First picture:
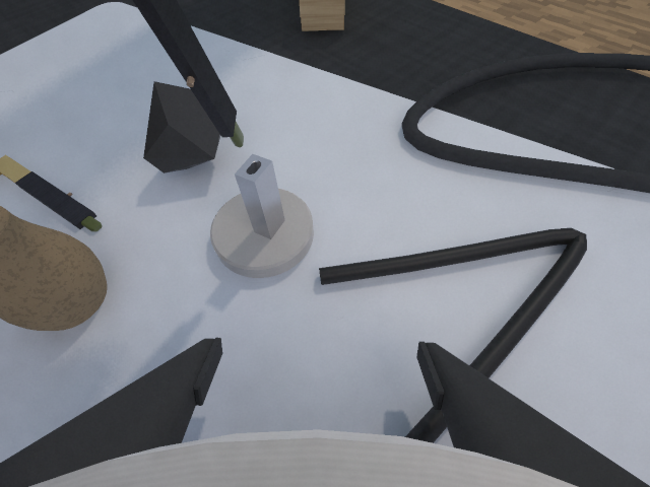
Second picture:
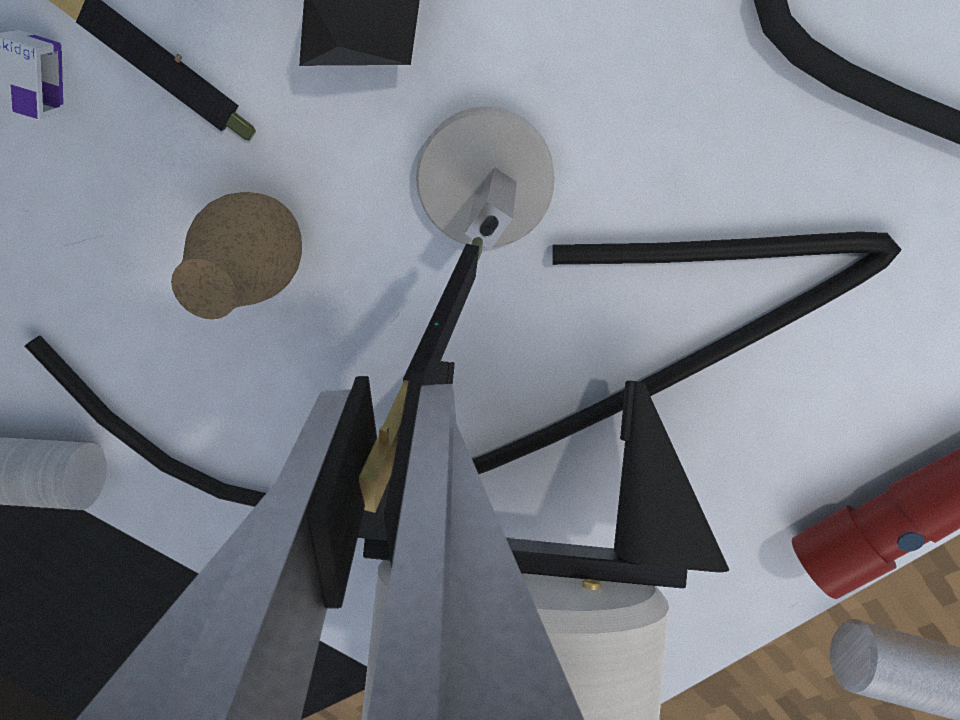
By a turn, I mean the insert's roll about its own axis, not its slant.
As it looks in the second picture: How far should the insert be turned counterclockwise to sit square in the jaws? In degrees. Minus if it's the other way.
9

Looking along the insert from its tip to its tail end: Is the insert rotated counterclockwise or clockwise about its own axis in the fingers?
counterclockwise

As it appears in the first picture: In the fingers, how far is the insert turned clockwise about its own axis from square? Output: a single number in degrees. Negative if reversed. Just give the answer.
9

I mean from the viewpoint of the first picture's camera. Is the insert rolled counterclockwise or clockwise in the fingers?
clockwise
